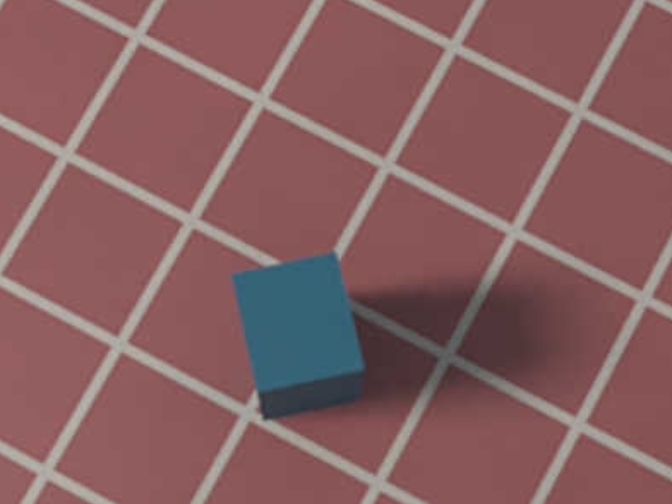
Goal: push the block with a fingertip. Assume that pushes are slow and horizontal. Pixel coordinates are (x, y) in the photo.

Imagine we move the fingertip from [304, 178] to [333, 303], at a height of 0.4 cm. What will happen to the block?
It slides, and turns clockwise by about 20° (seen from above).
